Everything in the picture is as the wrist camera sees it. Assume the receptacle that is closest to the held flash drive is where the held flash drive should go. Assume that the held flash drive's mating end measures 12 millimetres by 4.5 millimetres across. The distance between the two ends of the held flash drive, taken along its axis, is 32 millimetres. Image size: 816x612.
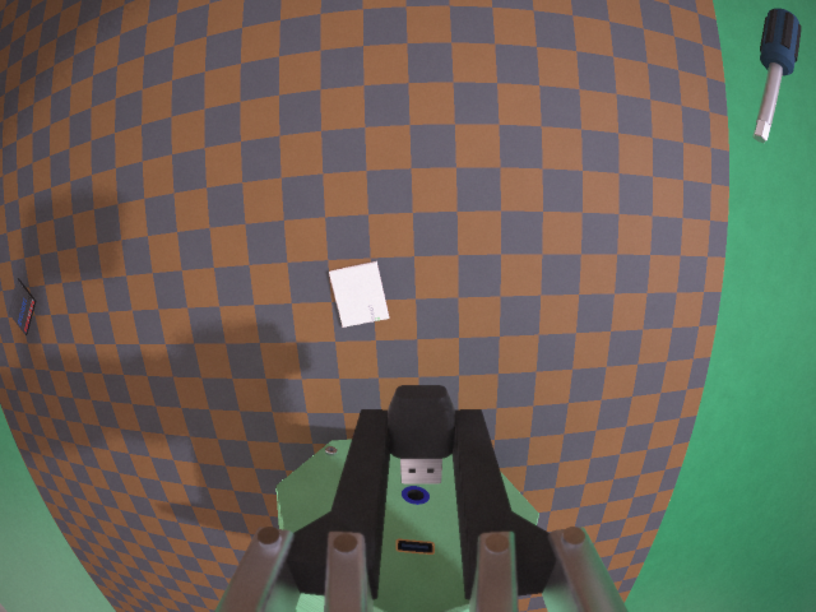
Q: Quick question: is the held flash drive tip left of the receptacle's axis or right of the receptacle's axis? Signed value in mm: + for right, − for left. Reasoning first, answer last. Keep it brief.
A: Tip at [421, 478], receptacle at [415, 546]
Gap along the axis ≈ 35.9 mm
Pushed straight in, it lands at [406, 553]
Its miss has a component of 7.1 px left
Scale that way ≈ 2.84 px/mm
Offset = 7.1 / 2.84 = 2.5 mm
Final answer: -2.5

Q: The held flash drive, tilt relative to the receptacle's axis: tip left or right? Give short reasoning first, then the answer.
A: Tip at [421, 478]
30 mm back along its center line: [421, 397]
If it were straight, that would be at [437, 392]
The difference has a component of 14.5 px left
At about 3.8 px/mm, that's 14.5 / 3.8 = 3.8 mm
Its back end leans asin(3.8 / 30) = 7° that way, so its tip points right
Final answer: right

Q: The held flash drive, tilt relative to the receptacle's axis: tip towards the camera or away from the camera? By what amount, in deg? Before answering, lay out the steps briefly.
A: If it were straight, the held flash drive would be seen about 51° from end-on
It's seen about 45° from end-on
Its back end leans 51 - 45 = 6° towards the camera, so its tip points away from the camera
Final answer: 6 deg away

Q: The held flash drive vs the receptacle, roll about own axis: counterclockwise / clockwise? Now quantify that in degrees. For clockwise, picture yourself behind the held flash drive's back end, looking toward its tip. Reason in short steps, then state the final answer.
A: Across its tip, its midline runs from [401, 478] to [441, 478]
Matched to the receptacle, that would run from [401, 478] to [441, 478]
So it's rolled about 0°
Final answer: 0 deg

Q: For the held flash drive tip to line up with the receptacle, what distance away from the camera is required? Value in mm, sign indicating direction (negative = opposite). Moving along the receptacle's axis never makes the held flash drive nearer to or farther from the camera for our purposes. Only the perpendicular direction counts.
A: 4.3

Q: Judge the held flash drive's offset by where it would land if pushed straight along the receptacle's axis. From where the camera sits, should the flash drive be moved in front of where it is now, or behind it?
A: behind
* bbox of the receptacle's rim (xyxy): [397, 540, 432, 553]
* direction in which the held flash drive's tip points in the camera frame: [0.00, 0.93, 0.38]
